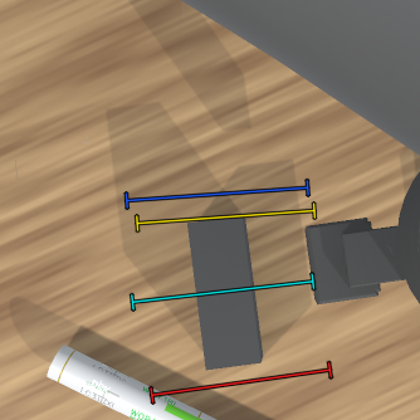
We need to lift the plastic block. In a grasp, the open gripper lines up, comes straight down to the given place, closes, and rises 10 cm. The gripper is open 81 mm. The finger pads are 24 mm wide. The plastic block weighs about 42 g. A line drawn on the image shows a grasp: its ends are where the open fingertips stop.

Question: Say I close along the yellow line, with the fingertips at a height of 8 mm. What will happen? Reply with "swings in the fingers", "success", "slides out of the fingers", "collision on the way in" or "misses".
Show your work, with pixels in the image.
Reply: Open fingertips: (137, 223) and (314, 210)
Way in: clear.
The fingers overlap it by 22 mm from their tips.
Width at the pads: 23 mm
Once gripped, the pads press on it head-on.
Weight: about 42 g
Center of mass: (226, 291), 29 mm horizontally from the middle of where it's gripped
The pads can hold that.
Answer: success
